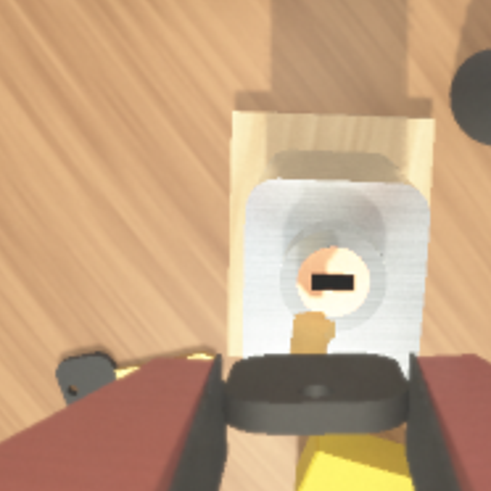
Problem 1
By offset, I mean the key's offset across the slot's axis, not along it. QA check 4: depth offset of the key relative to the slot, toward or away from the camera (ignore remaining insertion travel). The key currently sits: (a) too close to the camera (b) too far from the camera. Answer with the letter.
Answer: b
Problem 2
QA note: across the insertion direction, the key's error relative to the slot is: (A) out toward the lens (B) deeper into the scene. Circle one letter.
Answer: B
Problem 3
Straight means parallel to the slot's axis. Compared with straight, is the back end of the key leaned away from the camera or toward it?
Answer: Toward the camera
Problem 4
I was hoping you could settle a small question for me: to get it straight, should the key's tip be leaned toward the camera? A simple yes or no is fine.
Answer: Yes
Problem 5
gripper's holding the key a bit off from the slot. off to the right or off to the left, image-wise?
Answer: to the left
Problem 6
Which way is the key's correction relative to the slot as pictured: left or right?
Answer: Right
